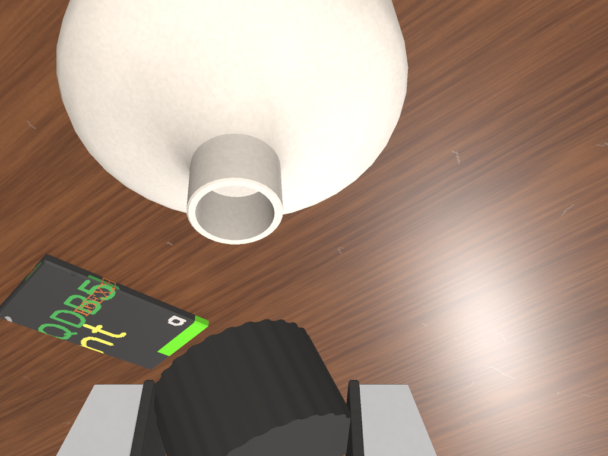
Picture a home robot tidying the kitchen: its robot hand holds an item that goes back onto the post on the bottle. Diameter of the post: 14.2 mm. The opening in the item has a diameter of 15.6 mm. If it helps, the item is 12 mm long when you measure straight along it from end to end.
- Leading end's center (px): (234, 374)
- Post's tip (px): (235, 214)
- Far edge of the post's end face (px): (234, 245)
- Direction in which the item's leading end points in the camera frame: [-0.42, -0.68, 0.60]
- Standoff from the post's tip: 0.0267 m
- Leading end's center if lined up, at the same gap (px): (232, 376)
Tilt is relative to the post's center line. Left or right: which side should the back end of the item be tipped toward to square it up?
Left
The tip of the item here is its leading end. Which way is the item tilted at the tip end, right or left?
Left
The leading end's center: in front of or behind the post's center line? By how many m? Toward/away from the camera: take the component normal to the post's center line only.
In front, 0.0003 m
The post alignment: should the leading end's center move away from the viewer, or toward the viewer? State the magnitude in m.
Away, 0.0003 m
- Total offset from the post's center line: 0.0003 m
